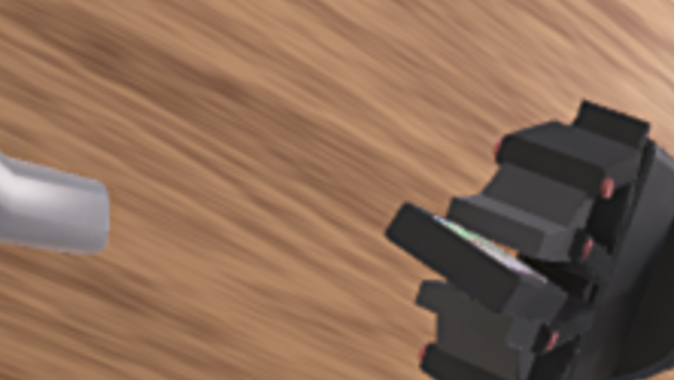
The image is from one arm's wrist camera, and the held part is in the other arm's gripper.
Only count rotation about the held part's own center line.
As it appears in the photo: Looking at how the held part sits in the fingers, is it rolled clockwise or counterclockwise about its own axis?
Clockwise
